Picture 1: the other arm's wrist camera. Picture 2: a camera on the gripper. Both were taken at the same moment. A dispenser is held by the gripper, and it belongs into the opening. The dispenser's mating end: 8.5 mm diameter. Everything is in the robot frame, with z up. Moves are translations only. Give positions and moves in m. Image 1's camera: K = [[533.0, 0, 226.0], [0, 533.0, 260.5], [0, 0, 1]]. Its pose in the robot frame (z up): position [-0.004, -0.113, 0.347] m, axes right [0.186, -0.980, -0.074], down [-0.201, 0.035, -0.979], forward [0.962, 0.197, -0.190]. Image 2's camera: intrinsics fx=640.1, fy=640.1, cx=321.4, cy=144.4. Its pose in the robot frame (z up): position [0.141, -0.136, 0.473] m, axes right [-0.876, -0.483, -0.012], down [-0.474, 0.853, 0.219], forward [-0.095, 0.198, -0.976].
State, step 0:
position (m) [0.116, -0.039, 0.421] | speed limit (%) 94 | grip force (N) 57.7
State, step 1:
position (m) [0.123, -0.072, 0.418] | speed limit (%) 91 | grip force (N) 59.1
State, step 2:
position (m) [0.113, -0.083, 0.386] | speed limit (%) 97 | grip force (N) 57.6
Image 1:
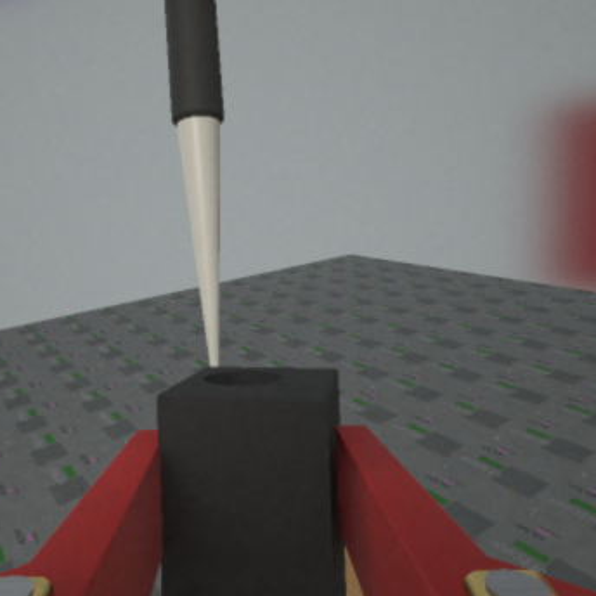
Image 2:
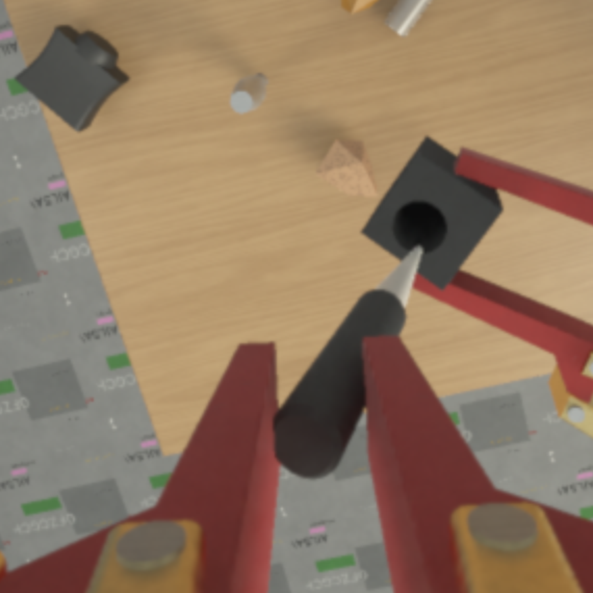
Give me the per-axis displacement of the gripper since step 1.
[-0.010, -0.011, -0.032]
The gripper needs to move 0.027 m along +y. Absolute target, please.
[0.113, -0.056, 0.386]
